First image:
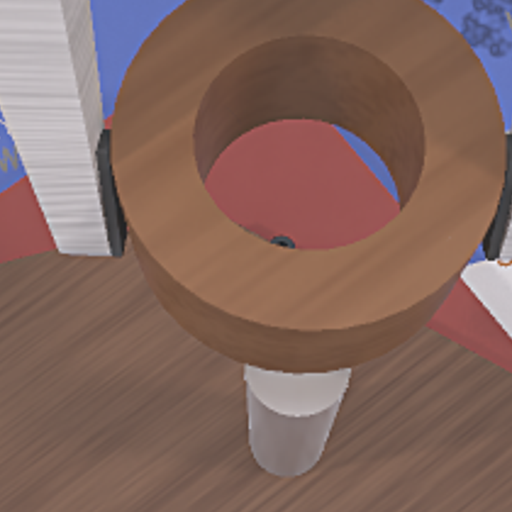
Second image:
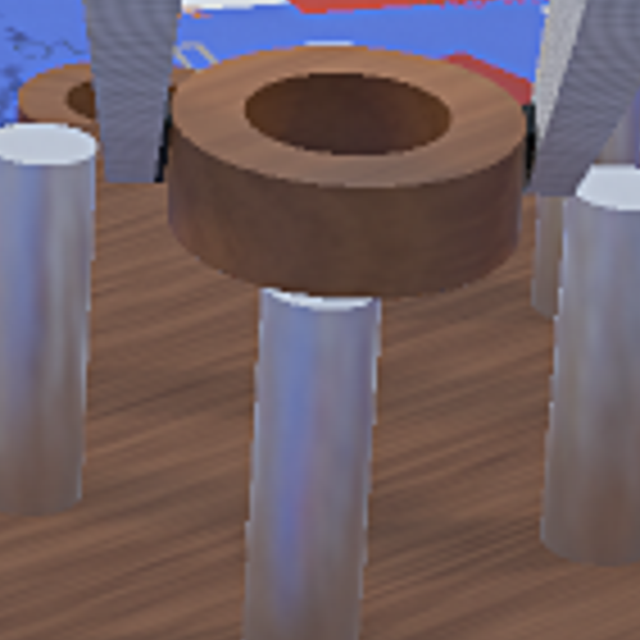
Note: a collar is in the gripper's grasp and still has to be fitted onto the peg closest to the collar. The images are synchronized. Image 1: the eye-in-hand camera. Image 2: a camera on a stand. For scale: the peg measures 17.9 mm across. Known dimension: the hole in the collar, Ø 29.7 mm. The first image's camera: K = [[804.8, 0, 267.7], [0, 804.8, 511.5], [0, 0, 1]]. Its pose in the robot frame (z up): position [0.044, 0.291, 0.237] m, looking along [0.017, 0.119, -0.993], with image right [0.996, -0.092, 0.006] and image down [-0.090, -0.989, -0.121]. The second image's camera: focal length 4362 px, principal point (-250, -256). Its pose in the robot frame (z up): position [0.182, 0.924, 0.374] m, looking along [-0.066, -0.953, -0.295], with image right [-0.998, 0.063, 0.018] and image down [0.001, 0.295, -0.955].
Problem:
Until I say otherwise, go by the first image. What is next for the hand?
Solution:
Shift the collar 1.79 cm towards the camera. Then slide it straight on.
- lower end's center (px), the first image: (300, 210)
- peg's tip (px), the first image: (297, 364)
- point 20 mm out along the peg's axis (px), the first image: (303, 321)
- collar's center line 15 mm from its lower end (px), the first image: (308, 150)
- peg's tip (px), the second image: (322, 283)
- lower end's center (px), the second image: (343, 223)
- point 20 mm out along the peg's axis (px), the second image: (329, 159)
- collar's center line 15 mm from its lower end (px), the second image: (347, 127)
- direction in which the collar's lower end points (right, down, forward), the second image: [0.00, 0.95, 0.32]
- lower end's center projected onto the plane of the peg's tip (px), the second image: (336, 335)
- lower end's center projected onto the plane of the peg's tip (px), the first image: (295, 261)
